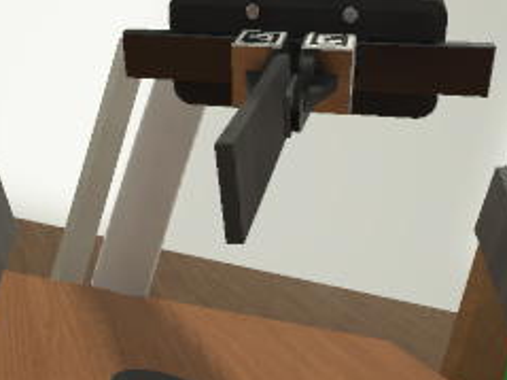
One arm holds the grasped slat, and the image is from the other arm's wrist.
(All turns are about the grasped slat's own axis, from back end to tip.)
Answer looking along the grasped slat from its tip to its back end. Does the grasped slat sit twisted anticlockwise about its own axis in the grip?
yes
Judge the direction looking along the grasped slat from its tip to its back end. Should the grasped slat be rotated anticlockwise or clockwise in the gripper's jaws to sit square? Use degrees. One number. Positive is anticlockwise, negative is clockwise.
-6
